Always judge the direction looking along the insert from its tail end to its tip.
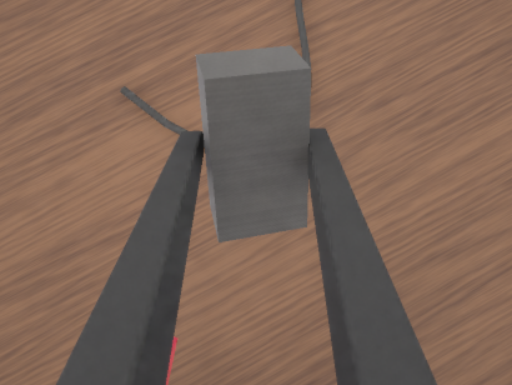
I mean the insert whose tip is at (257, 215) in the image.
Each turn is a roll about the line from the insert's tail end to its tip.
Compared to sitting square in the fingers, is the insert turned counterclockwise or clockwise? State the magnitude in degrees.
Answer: counterclockwise, 13°
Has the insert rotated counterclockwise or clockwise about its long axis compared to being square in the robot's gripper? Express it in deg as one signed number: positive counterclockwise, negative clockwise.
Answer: 13
